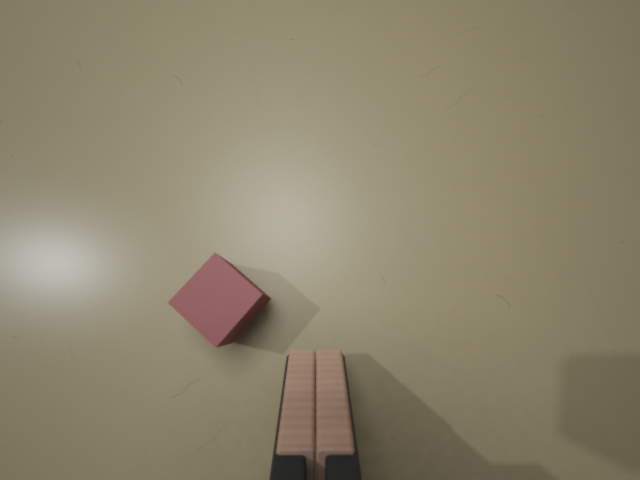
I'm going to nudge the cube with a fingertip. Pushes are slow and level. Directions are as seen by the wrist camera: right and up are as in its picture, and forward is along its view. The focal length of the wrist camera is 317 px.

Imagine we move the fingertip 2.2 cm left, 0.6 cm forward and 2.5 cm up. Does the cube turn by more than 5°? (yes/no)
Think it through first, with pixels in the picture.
The push goes from [315, 380] to [253, 302].
In the picture, it goes mostly up.
The center of mass is at [224, 300]. Projected to the push's height, it's at [228, 301].
The push's line passes right of the center of mass.
Pushing up, right of the center of mass, turns it counterclockwise.
Answer: yes

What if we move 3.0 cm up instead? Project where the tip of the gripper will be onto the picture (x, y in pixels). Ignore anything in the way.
[315, 290]
